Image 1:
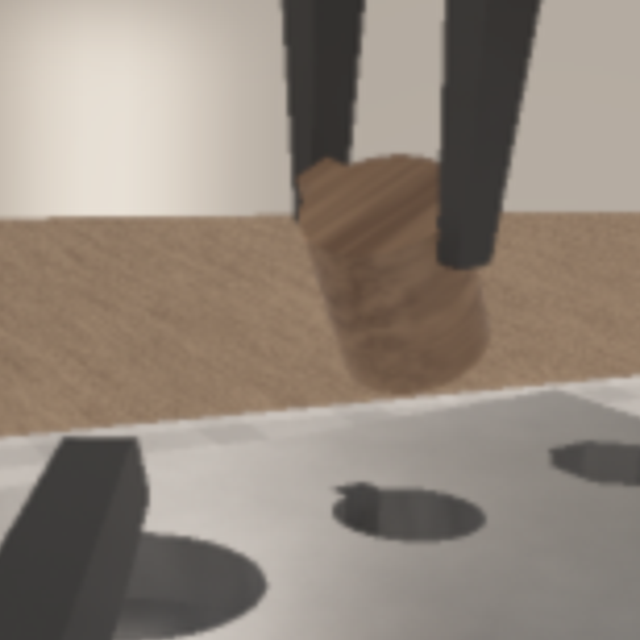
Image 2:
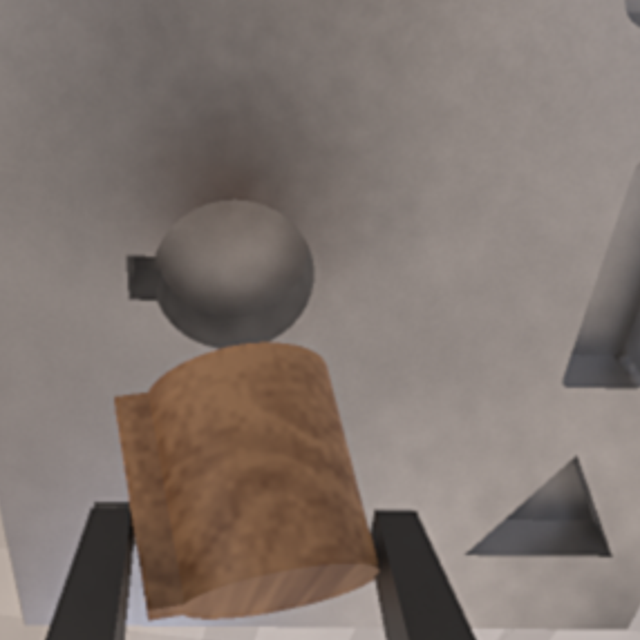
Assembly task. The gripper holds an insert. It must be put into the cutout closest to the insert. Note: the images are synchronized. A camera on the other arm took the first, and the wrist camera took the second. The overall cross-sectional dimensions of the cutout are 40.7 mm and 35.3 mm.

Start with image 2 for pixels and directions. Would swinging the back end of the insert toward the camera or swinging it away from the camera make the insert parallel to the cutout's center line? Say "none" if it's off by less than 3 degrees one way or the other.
toward
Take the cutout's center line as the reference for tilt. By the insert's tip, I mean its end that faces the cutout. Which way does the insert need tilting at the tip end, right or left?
Right
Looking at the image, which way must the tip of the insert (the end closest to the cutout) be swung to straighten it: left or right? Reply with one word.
right
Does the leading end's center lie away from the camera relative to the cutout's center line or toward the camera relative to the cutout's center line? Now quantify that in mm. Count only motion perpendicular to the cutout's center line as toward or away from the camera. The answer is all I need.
away, 1.6 mm
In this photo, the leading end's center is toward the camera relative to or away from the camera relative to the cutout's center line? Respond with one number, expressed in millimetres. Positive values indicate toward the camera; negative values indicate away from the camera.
-1.6
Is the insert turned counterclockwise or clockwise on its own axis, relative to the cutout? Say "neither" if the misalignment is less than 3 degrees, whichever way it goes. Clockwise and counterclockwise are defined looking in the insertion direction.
neither
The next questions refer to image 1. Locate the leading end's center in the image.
(416, 341)
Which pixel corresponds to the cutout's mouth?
(409, 513)
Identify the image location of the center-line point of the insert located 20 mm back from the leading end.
(397, 271)
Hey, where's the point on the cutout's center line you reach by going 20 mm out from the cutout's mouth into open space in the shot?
(415, 430)
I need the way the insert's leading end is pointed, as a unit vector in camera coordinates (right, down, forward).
[0.13, 0.71, 0.69]
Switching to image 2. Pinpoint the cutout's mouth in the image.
(233, 279)
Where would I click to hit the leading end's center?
(236, 390)
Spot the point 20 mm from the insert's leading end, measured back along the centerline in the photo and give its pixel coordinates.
(258, 493)
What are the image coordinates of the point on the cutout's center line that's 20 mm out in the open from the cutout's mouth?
(234, 325)
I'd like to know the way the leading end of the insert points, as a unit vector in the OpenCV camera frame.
[-0.18, -0.93, 0.33]
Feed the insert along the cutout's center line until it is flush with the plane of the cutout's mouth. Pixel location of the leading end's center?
(233, 286)
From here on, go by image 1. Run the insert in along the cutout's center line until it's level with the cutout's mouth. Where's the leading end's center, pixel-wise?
(404, 515)
